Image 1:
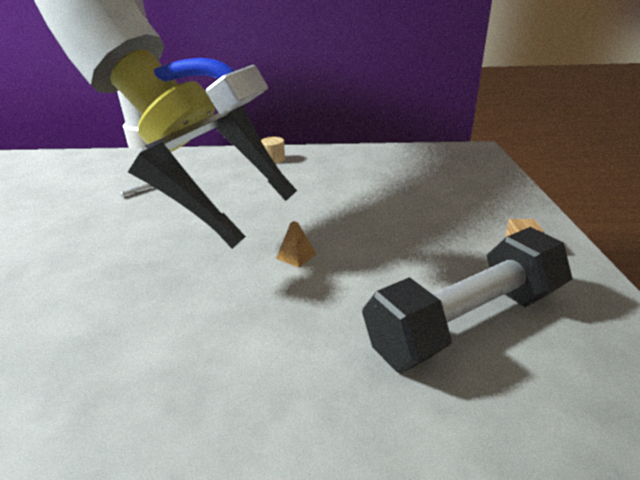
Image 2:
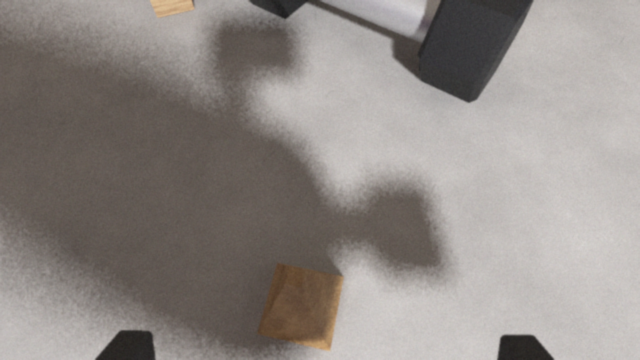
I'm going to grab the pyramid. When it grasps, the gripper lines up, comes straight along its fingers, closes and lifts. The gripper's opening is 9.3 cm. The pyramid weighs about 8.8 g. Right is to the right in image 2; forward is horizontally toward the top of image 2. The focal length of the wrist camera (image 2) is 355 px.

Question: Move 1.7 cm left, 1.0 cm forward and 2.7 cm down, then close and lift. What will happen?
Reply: A finger catches its edge, and pushes it aside.
